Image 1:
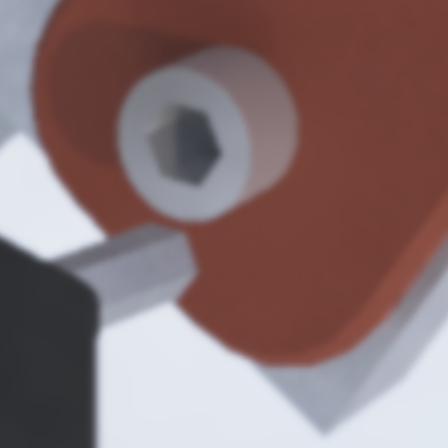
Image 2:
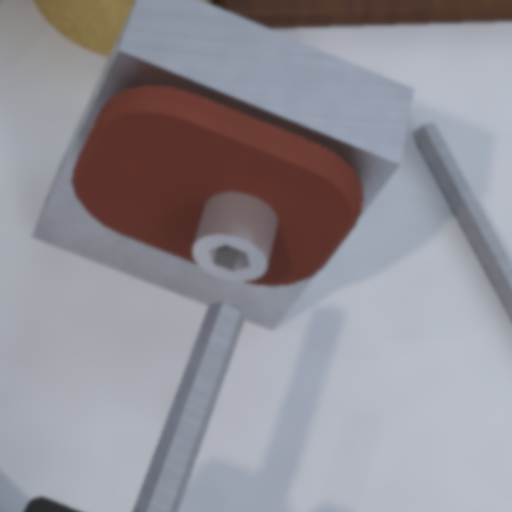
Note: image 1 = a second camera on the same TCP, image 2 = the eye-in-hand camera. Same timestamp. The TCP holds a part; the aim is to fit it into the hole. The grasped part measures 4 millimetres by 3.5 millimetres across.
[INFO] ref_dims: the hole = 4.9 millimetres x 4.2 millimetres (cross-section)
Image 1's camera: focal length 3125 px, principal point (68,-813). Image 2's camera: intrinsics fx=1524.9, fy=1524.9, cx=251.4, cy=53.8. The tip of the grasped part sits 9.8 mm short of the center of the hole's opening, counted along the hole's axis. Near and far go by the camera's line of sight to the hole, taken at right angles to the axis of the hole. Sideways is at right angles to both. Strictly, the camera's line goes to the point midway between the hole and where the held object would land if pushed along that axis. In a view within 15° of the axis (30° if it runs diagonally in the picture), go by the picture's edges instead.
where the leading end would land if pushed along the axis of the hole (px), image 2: (247,234)
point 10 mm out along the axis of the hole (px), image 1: (94,188)
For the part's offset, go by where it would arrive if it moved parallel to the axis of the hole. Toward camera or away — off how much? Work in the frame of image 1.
2 mm toward the camera.
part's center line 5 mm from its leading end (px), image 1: (118,278)
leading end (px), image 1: (165,260)
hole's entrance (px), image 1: (183,144)
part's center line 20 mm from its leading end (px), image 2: (164,487)
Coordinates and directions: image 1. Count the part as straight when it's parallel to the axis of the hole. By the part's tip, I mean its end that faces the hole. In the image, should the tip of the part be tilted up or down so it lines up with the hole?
up
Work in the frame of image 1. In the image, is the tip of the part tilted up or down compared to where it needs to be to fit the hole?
down
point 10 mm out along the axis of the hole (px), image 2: (208,335)
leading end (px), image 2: (227,311)
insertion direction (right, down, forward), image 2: [0.21, -0.71, 0.67]
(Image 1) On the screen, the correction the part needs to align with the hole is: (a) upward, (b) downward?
(a) upward
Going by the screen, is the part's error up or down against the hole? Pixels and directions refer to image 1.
The error is down on the screen.
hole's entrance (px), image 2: (229,258)
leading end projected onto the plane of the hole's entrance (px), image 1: (250,213)
